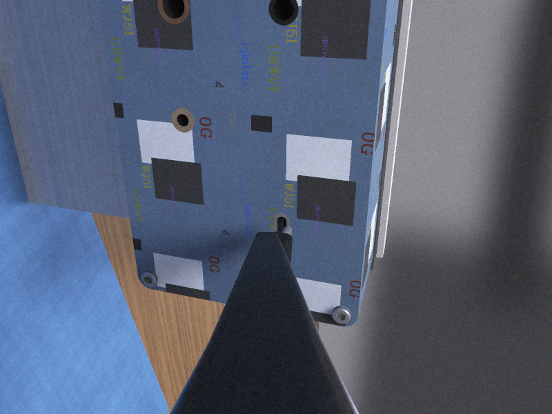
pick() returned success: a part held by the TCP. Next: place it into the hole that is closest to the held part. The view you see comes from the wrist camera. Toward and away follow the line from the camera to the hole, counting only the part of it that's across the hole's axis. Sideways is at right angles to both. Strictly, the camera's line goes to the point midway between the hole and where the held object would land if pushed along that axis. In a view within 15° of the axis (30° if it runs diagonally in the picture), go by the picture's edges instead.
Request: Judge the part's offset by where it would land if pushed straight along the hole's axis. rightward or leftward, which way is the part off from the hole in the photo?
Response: rightward
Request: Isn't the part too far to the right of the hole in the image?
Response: Yes
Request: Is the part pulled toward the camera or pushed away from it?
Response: pulled
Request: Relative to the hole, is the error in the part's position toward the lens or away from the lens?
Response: Toward the lens
